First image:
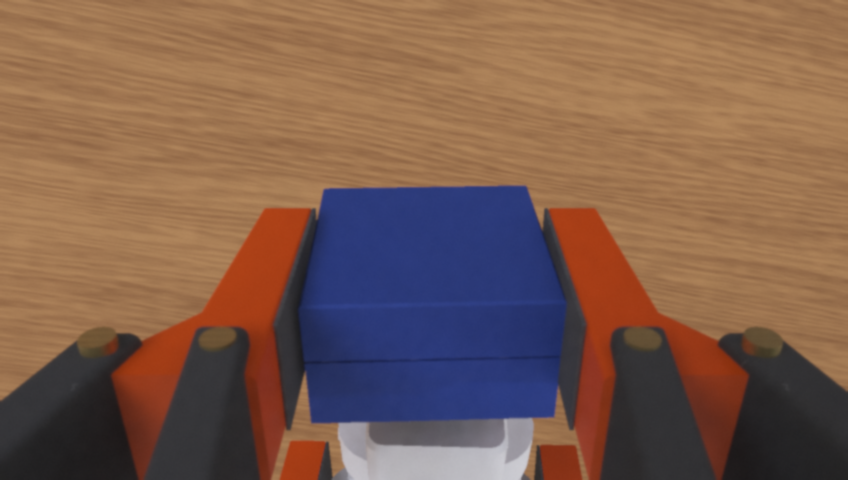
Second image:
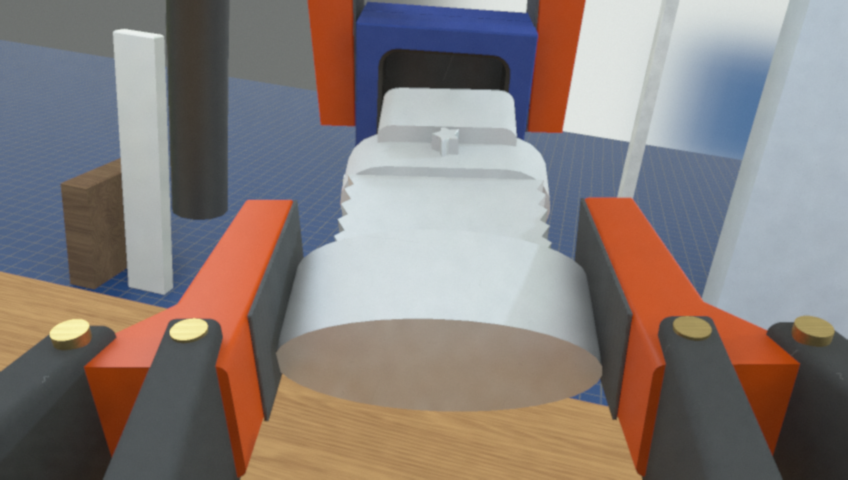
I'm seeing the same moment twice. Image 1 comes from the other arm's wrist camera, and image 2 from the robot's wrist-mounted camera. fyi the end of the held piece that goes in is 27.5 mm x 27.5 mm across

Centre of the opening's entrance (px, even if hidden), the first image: [429, 345]
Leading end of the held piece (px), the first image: [437, 388]
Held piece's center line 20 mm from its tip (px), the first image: [435, 441]
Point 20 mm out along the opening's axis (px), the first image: [429, 422]
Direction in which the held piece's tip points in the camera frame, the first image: [0.02, -0.73, -0.68]
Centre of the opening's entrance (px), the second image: [441, 115]
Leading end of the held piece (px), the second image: [447, 140]
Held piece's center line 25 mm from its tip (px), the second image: [444, 213]
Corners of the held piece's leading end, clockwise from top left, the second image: [387, 87], [511, 90], [502, 188], [391, 185]
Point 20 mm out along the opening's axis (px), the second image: [440, 147]
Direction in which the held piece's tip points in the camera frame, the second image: [0.05, -0.67, 0.74]
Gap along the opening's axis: 12.1 mm
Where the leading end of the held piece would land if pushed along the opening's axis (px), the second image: [448, 122]
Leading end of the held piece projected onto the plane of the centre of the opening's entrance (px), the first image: [437, 341]

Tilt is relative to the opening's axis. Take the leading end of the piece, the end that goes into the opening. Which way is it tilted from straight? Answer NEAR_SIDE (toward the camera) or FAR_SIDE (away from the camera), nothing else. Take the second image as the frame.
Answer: NEAR_SIDE

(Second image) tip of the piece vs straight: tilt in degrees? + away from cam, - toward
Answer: -13°

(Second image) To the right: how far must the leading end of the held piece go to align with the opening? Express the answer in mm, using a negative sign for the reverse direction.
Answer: -1.7

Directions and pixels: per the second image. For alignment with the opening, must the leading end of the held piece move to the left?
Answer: Yes

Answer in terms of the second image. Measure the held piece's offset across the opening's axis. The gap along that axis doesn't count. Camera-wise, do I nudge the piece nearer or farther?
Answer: nearer

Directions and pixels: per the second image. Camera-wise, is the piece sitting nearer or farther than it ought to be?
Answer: farther

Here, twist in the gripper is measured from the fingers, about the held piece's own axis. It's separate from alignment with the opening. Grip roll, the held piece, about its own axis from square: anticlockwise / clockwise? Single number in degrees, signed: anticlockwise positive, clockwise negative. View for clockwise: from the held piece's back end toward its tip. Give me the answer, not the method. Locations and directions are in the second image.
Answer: -1

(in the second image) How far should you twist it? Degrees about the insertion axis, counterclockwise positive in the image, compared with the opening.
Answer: -3

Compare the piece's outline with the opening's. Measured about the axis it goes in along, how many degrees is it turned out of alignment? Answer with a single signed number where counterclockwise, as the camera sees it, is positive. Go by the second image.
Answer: +3 degrees

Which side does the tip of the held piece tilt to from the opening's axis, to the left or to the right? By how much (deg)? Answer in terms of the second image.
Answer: 1° right

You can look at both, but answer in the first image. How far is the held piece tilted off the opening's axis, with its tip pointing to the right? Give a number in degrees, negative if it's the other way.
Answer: 1
